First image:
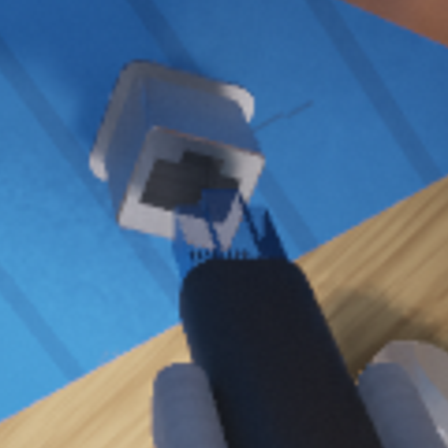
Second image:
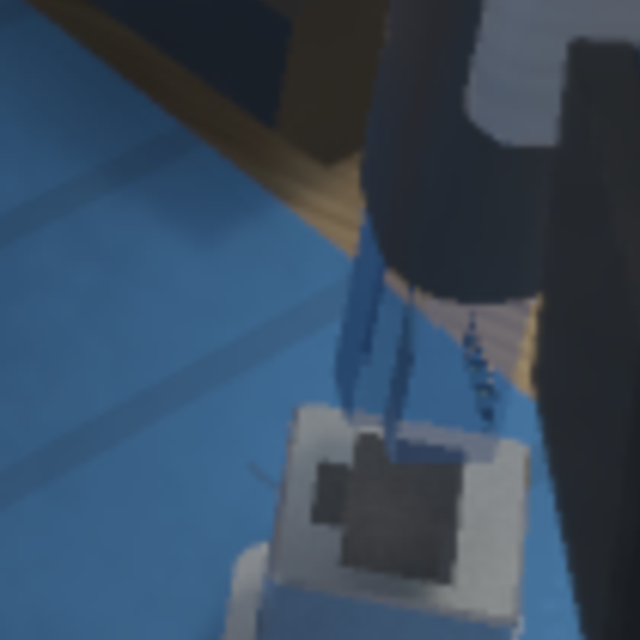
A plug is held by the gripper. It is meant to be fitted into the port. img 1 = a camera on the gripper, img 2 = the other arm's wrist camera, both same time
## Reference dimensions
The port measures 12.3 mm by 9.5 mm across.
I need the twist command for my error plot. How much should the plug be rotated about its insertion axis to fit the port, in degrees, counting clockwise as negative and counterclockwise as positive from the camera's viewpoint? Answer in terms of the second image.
-16°
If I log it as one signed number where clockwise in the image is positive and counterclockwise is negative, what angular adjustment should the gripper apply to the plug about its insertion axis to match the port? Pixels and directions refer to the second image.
16°
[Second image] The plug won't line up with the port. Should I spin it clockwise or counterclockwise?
Spin it 16° clockwise.
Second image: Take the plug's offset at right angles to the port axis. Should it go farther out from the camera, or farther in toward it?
Farther in toward the camera, 2.4 mm.
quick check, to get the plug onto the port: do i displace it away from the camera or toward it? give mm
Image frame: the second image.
toward the camera, 2.4 mm
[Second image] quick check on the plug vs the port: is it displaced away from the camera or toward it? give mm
away from the camera, 2.4 mm
